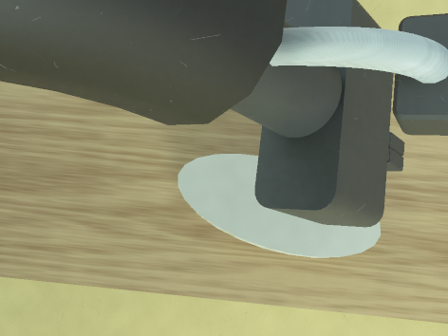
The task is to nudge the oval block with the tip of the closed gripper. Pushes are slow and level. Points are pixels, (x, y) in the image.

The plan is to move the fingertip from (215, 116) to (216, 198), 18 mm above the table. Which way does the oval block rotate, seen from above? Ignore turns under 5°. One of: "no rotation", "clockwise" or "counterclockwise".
counterclockwise
